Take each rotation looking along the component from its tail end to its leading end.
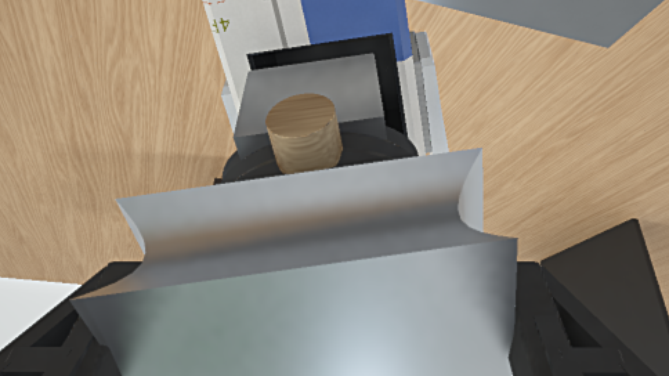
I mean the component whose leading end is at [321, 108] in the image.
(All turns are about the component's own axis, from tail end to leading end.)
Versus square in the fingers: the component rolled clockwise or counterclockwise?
counterclockwise
